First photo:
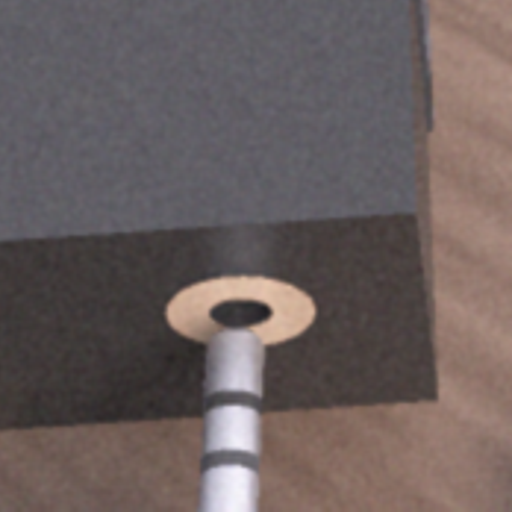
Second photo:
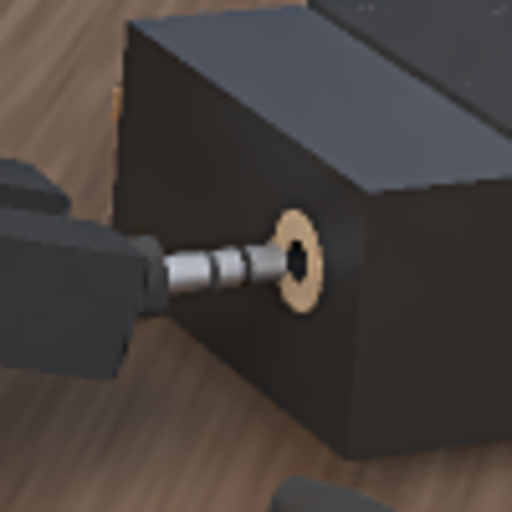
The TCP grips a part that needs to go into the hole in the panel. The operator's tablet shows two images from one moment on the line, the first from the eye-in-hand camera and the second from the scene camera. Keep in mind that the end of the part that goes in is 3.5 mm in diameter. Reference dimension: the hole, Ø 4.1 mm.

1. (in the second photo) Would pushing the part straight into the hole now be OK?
Yes. It's lined up and straight, so guide it straight in.
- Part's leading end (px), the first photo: (235, 334)
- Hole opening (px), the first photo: (241, 312)
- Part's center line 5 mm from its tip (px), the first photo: (232, 415)
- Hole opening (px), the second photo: (297, 260)
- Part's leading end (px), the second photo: (283, 261)
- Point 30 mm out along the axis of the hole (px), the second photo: (12, 293)
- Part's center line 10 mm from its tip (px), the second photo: (189, 272)
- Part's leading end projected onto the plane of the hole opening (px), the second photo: (296, 260)
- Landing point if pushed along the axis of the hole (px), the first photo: (236, 312)
